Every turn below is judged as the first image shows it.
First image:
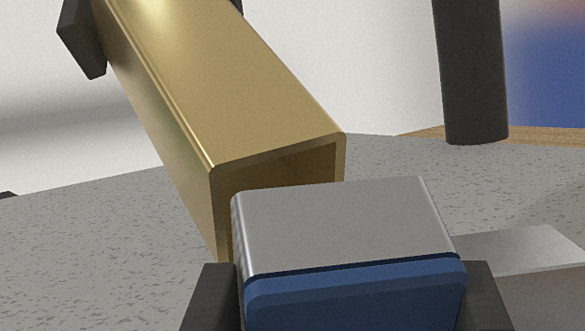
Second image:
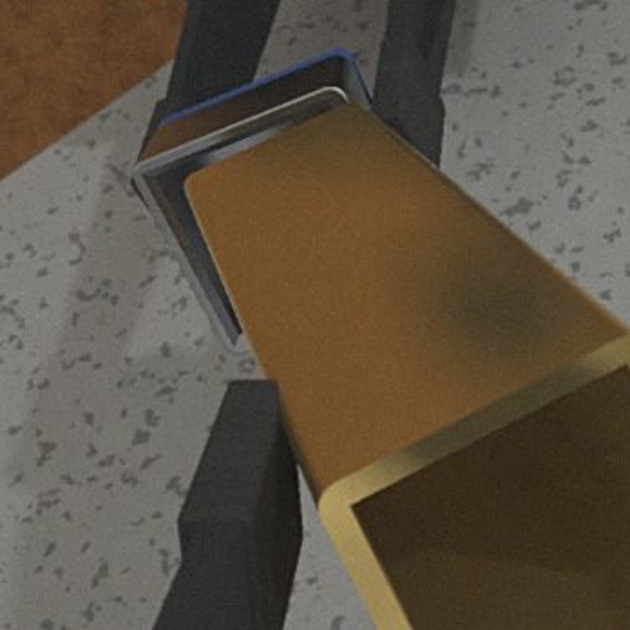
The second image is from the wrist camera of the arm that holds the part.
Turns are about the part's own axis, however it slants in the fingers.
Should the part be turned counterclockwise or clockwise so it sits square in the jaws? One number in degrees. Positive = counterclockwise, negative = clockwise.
21

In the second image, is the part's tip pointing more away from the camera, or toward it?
Away
